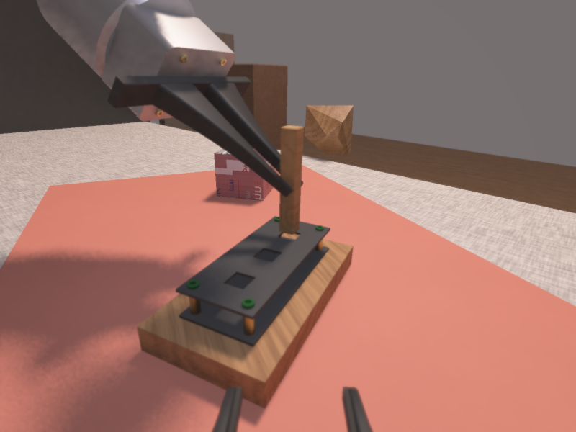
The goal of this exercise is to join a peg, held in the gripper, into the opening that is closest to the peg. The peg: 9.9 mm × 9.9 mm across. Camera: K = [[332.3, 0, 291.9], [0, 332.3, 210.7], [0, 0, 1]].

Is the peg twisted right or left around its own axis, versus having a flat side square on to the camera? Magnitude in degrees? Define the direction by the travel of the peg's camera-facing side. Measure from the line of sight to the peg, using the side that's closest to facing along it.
Hard to tell from this view: somewhere between 31° left and 2° left. A closer look or another angle would help.
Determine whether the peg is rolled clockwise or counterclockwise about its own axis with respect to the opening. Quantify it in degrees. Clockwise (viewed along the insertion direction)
Can't tell exactly from this view: probably between 9° clockwise and 20° counterclockwise. A closer look or another angle would help.
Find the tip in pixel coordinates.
[289, 230]
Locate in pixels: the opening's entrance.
[289, 235]
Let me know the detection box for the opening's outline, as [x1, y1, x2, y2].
[277, 229, 301, 240]
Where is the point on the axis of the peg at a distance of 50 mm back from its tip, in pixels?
[291, 149]
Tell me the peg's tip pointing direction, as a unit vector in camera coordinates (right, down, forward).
[-0.03, 0.92, 0.38]
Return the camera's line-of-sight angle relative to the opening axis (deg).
64°
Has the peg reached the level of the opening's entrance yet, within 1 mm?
No
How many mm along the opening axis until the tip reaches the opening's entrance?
3 mm
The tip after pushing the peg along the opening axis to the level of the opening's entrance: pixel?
[289, 234]
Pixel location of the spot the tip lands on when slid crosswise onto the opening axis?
[289, 230]
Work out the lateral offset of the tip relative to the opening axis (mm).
0 mm
